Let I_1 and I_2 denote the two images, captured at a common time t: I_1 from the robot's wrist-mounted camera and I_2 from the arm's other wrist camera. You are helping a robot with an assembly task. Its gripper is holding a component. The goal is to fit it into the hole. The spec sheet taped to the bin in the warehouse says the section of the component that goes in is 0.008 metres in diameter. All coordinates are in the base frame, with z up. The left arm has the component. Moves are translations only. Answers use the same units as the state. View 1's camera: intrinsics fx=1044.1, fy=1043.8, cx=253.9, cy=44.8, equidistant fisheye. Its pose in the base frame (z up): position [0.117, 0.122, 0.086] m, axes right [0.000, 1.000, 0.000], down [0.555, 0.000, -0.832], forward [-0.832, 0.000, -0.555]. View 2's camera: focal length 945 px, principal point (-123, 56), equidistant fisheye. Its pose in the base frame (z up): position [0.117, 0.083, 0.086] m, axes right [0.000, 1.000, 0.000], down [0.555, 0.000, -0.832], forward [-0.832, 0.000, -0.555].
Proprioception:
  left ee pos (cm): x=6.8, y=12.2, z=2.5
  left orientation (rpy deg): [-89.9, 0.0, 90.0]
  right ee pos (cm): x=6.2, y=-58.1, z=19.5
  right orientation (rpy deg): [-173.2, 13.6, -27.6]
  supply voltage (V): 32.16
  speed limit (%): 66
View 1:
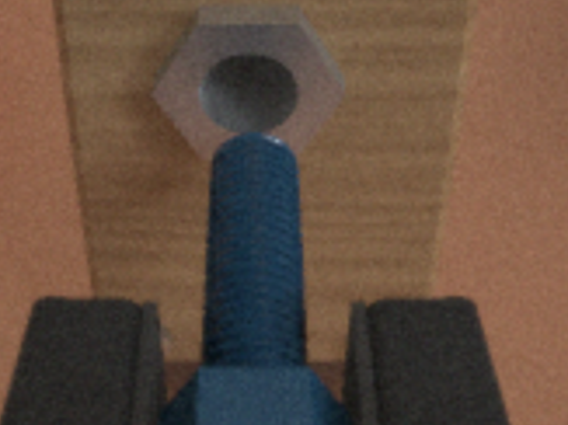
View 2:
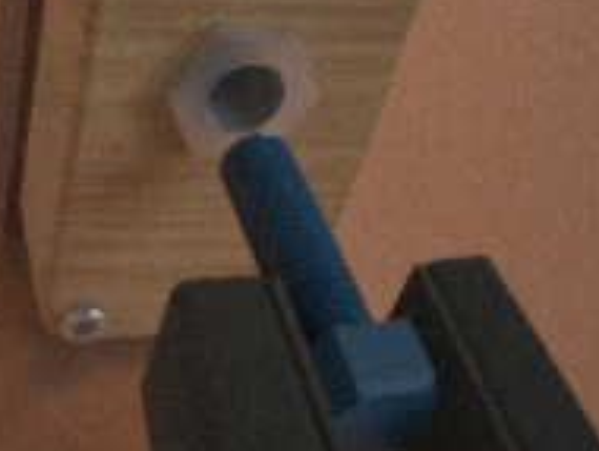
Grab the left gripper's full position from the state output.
x=6.8, y=12.2, z=2.5
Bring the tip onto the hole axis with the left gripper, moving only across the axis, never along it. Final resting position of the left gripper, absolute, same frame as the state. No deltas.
x=6.8, y=12.2, z=2.9
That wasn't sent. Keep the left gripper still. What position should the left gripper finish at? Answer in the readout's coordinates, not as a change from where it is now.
x=6.8, y=12.2, z=2.5
